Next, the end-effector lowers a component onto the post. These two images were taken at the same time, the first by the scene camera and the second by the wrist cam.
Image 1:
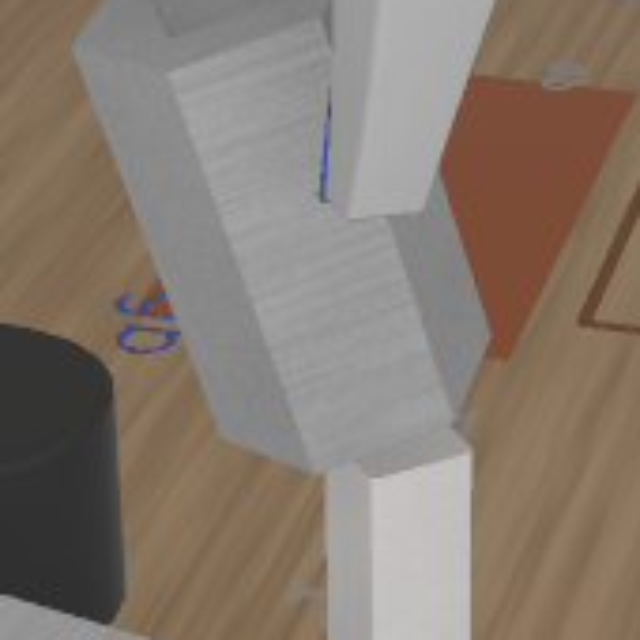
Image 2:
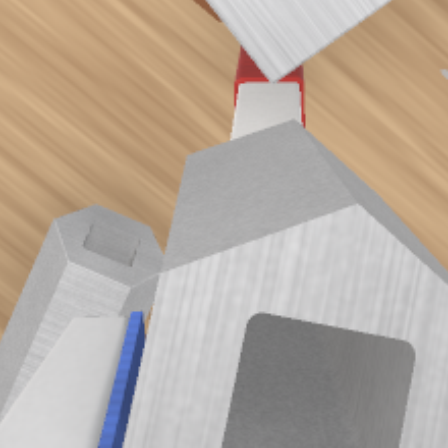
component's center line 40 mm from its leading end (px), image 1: [248, 76]
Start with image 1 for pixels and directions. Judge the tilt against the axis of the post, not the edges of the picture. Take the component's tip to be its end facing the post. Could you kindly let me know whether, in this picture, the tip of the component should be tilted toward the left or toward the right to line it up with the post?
The tip should be tilted toward the left.
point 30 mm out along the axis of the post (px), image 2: [259, 377]
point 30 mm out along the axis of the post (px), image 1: [395, 199]
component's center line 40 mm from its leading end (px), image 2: [302, 357]
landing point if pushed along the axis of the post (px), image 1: [358, 443]
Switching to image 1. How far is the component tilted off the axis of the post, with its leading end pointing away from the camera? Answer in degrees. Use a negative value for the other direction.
+2
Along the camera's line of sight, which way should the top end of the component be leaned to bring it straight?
Away from the camera
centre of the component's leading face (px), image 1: [357, 389]
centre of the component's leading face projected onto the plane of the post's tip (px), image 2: [271, 205]
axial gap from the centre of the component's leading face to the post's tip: 7.0 mm
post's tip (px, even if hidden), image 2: [264, 232]
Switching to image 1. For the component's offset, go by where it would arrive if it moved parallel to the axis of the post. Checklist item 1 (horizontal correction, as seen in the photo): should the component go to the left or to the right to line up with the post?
Right
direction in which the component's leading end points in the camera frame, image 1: [0.24, 0.83, 0.51]
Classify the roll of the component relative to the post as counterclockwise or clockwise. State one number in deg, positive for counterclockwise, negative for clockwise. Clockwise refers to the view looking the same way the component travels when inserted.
-14
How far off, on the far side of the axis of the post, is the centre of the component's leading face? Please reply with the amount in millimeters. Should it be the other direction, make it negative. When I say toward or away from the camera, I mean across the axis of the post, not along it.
-0.9
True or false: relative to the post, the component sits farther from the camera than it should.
False
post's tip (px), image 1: [397, 438]
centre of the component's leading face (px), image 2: [271, 231]
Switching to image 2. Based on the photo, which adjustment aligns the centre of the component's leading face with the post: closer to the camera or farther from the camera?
farther
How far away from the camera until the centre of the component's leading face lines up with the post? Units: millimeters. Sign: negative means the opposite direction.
+4.3
